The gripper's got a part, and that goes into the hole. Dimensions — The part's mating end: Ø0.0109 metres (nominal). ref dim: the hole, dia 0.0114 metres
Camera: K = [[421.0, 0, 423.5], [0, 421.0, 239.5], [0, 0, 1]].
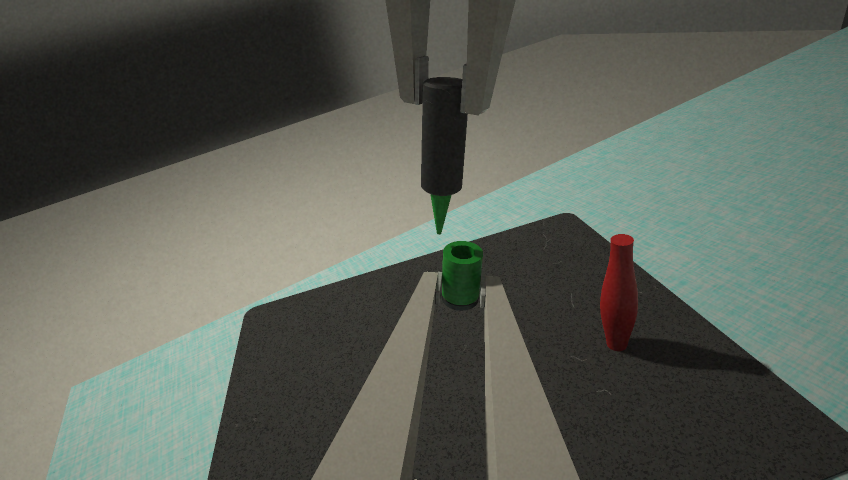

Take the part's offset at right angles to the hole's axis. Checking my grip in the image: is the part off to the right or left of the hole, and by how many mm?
Left, 11.7 mm

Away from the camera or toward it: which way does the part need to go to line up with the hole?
toward

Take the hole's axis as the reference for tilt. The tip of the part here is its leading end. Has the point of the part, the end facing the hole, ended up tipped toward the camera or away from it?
Toward the camera
